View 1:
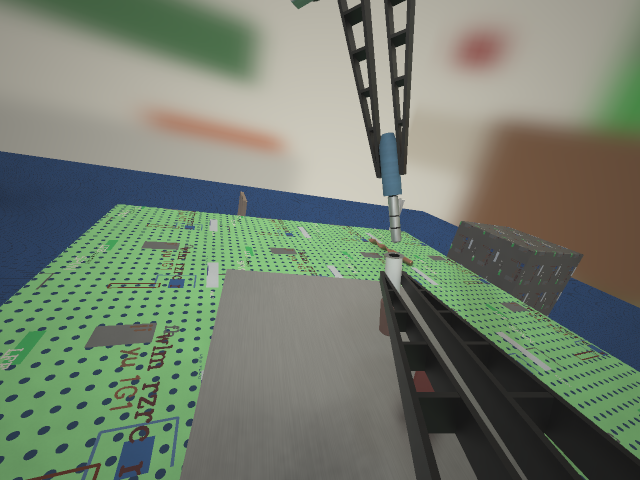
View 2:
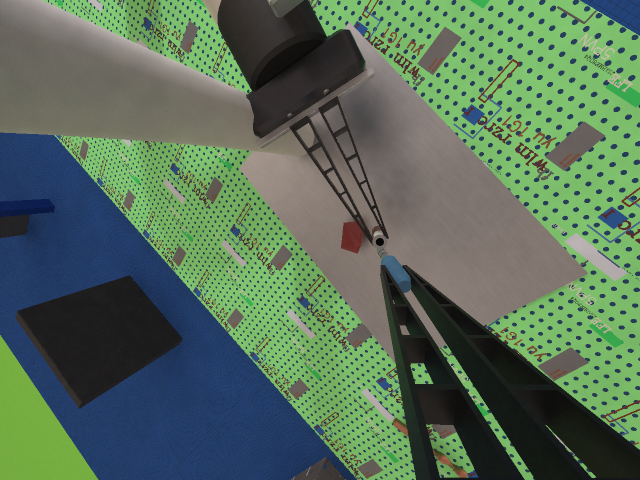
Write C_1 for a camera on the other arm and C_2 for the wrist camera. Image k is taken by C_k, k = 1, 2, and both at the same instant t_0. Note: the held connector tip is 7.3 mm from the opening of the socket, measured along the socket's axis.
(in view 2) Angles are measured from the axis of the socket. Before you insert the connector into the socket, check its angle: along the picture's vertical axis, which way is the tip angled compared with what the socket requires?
Up
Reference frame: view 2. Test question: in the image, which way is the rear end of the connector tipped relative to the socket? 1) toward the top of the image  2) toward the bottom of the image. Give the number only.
2
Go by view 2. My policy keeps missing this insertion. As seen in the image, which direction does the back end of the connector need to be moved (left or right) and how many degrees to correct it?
Left, 10 degrees
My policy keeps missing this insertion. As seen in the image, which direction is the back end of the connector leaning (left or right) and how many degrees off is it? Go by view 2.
Right, 10 degrees
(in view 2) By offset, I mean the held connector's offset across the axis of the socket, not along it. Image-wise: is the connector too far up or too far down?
Too far down
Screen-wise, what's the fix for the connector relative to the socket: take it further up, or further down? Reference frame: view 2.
Take it further up on the screen.
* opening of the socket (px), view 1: (394, 255)
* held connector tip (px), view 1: (396, 242)
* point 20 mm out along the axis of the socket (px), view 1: (396, 224)
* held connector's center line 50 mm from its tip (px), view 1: (389, 163)
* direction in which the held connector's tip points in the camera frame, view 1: [0.11, 0.99, 0.10]
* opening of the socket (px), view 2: (379, 241)
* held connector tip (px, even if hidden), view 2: (380, 249)
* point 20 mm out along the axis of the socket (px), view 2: (380, 247)
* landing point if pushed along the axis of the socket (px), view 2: (380, 247)
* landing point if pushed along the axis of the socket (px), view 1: (395, 253)
